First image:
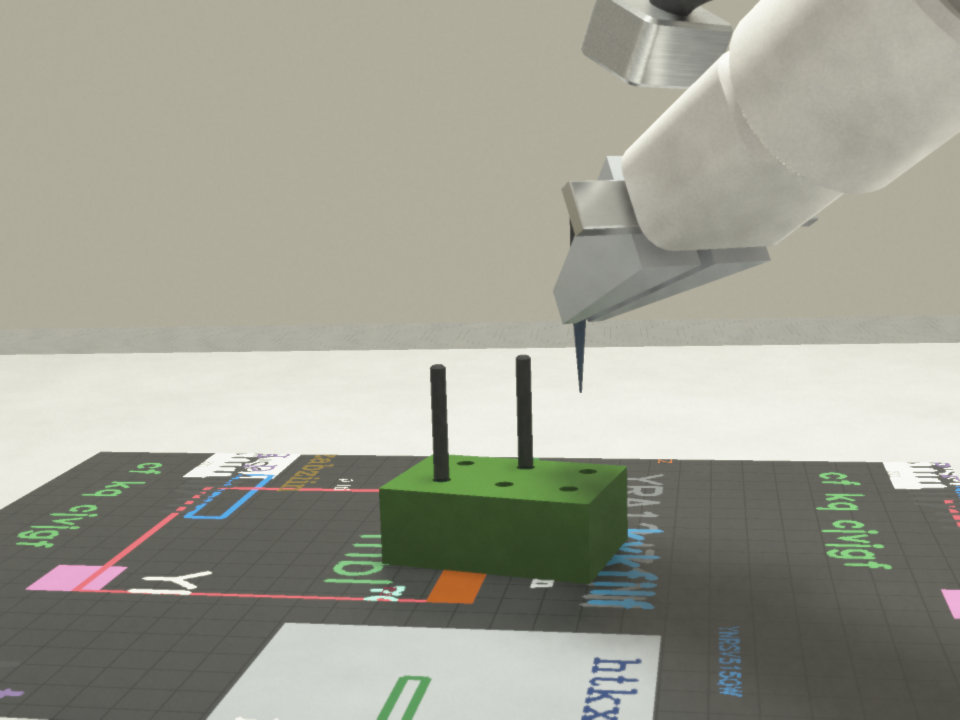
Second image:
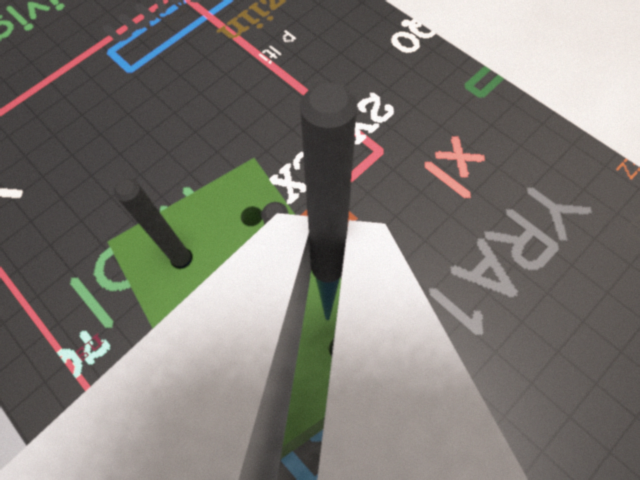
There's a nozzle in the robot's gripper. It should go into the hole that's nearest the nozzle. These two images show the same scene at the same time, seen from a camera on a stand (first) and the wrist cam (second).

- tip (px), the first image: (580, 393)
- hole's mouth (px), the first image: (587, 471)
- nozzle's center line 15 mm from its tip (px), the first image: (580, 353)
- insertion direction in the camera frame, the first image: [0.03, 0.98, 0.18]
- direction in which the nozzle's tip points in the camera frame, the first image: [0.03, 0.99, 0.12]
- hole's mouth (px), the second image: (341, 348)
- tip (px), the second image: (327, 318)
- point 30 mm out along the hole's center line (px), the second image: (339, 320)
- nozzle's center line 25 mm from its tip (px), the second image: (327, 275)
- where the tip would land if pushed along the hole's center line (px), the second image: (331, 347)
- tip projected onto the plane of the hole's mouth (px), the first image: (582, 472)
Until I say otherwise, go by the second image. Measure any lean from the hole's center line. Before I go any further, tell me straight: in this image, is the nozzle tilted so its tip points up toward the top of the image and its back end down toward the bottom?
No
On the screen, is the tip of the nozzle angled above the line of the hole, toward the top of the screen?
No
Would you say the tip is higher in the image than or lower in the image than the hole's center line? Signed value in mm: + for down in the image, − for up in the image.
0
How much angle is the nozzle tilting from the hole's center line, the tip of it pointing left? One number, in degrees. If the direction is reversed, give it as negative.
2
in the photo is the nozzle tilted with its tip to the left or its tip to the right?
left
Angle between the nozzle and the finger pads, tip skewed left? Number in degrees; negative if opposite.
0
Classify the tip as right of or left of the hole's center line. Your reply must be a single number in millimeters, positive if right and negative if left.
-3
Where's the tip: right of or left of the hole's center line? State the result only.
left
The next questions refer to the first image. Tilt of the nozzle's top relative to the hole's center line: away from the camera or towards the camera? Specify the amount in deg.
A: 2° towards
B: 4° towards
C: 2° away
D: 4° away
D
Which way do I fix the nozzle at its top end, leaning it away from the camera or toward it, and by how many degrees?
Toward the camera, 4°
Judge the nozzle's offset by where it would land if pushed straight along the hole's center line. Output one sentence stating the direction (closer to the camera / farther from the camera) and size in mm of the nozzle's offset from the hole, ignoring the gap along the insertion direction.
The nozzle is 1 mm closer to the camera.
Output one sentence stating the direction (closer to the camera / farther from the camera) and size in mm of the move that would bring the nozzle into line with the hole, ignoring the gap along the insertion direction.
Move it 1 mm farther from the camera.
